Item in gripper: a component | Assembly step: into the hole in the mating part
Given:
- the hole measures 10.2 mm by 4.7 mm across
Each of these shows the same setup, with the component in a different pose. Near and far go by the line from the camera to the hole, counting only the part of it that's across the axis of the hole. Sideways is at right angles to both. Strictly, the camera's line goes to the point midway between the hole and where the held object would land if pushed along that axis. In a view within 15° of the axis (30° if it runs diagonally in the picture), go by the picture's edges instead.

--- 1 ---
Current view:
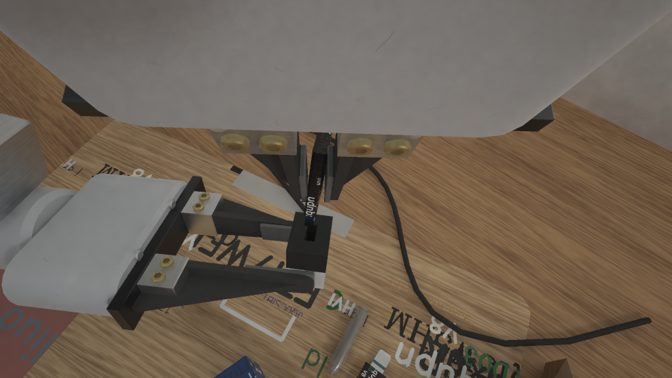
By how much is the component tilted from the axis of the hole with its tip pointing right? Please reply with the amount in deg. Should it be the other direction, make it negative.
-3

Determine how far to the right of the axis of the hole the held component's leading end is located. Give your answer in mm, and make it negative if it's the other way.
-1

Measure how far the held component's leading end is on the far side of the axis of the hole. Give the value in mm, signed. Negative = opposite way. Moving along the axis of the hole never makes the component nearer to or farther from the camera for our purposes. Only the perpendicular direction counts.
-3

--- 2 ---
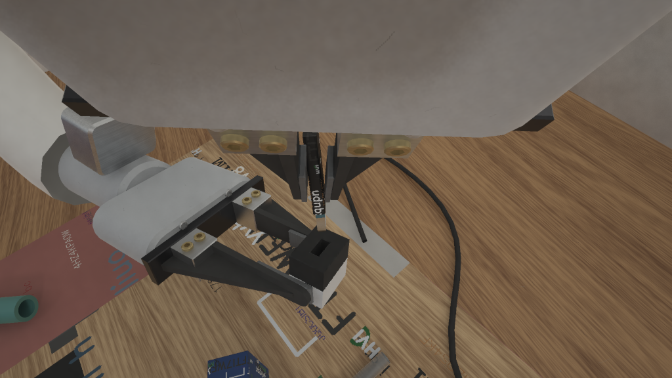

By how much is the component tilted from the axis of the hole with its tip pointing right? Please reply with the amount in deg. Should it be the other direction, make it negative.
7

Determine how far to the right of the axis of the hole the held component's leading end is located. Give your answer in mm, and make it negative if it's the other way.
1

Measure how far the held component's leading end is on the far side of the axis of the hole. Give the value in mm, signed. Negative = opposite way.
-4

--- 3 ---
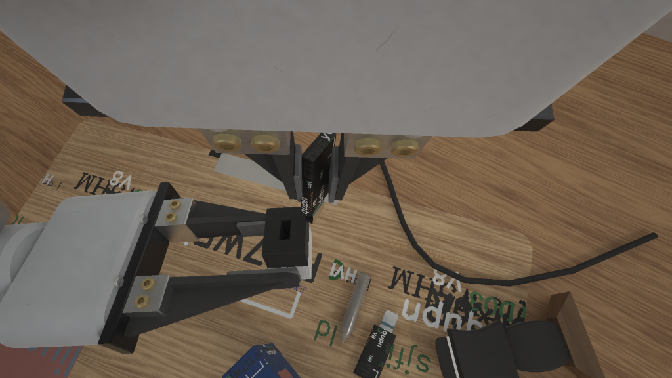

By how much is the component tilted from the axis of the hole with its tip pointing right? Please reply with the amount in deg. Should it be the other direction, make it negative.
-7

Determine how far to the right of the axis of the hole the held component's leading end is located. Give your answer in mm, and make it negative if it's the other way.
14

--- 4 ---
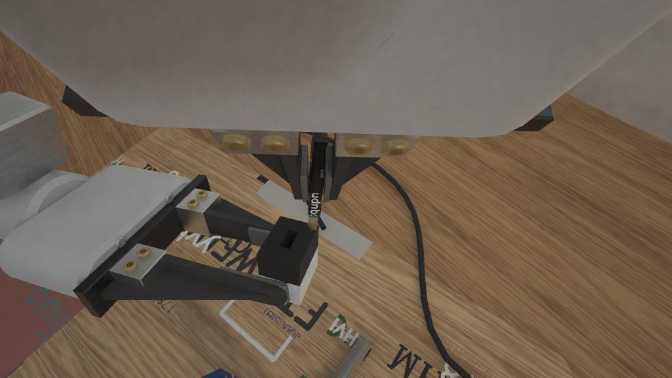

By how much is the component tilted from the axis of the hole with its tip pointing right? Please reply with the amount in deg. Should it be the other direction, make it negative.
-3

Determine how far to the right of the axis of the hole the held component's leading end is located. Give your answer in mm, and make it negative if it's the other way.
10

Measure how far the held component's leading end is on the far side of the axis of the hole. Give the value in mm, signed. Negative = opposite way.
5

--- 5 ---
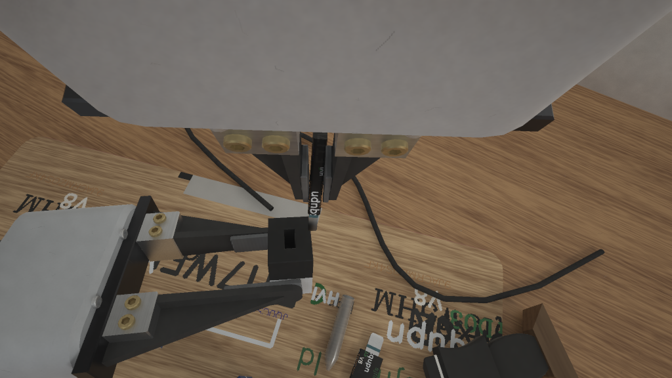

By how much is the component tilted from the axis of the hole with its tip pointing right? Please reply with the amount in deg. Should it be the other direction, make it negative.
-2

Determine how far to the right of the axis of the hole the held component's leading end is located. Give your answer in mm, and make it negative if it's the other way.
10

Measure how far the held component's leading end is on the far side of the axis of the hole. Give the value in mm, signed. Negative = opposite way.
3

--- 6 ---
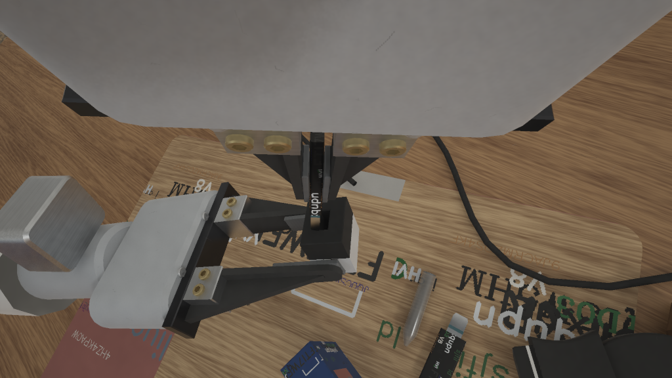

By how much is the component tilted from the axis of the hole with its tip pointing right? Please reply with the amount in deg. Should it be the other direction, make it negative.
-21

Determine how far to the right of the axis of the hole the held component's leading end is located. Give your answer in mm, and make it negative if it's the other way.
-4

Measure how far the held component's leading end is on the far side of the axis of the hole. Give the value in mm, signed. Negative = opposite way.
-1

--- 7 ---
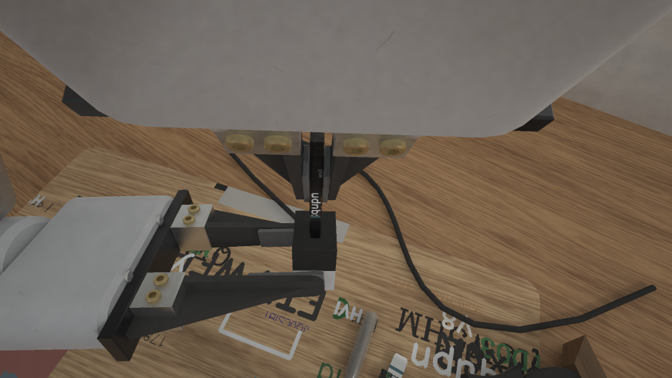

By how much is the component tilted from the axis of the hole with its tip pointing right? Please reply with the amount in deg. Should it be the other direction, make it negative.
0

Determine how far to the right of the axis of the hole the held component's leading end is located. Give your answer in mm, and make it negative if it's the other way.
0

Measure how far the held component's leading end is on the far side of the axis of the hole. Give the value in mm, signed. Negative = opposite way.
0

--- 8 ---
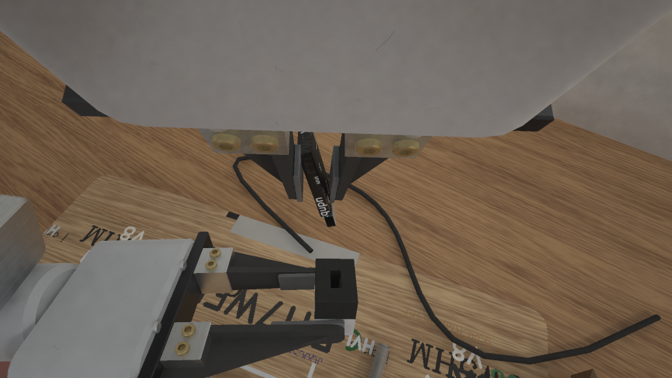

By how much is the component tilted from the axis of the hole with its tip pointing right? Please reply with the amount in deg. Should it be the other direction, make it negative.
14

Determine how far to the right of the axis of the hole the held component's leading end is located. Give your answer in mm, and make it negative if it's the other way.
-4

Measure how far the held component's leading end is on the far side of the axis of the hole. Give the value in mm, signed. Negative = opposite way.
12
